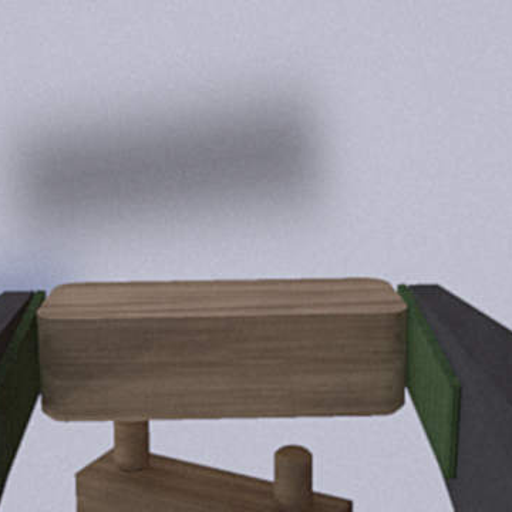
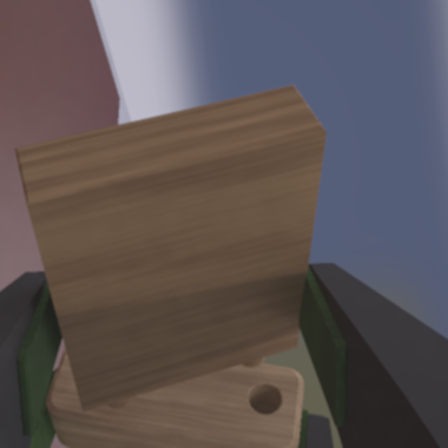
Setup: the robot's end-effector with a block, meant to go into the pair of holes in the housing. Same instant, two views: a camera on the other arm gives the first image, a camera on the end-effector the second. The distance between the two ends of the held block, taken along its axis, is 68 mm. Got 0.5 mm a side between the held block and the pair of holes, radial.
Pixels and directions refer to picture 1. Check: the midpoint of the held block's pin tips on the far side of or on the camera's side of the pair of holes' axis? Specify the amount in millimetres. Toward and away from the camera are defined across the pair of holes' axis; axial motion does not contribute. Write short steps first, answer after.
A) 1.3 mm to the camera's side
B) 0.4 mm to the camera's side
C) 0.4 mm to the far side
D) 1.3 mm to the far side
Picture 1: tip at [208, 433], pair of holes at [194, 393]
Picture 2: tip at [185, 376], pair of holes at [197, 387]
Let g be the gap along the axis, d the offset away from picture 1's camera, and s the offset to the right in picture 1
s ≈ 2.1 mm
In picture 1 it looks 6.2 mm out along the axis: 0.93 g - 0.37 d = 6.2
In picture 2 it looks 2.3 mm out along the axis: 0.48 g + 0.85 d + 0.22 s = 2.3
Solving: g = 6.1 mm, d = -1.3 mm
So: A
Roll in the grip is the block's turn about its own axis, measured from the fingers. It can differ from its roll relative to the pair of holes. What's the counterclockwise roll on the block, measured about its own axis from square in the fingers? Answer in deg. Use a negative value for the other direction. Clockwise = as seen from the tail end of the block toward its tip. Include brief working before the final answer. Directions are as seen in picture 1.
Across its tip, its midline runs from [117, 413] to [310, 455]
Square in the fingers, that would run from [103, 424] to [318, 441]
So it's rolled about 16° counterclockwise
So: 16
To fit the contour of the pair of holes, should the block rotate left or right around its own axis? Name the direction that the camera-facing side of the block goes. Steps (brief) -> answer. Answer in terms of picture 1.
Across its tip, its midline runs from [117, 413] to [310, 455]
Matched to the pair of holes, that would run from [97, 435] to [318, 430]
So it's rolled about 29° left
So: right
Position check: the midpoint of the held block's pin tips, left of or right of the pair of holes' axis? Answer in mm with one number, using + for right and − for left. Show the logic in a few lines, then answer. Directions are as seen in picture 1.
Tip at [208, 433], pair of holes at [194, 393]
Gap along the axis ≈ 6.1 mm
Pushed straight in, it lands at [207, 396]
Its miss has a component of 13.6 px right
Scale that way ≈ 6.35 px/mm
Offset = 13.6 / 6.35 = 2.1 mm
So: 2.1
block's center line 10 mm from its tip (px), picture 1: [209, 492]
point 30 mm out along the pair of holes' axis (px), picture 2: [194, 306]
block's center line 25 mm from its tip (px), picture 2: [181, 307]
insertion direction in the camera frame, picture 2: [0.04, 0.71, 0.70]
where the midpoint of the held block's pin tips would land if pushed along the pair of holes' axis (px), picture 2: [186, 390]
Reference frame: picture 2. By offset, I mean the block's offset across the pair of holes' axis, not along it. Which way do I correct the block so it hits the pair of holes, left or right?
right
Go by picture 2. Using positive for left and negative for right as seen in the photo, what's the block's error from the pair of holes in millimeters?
+2.4 mm
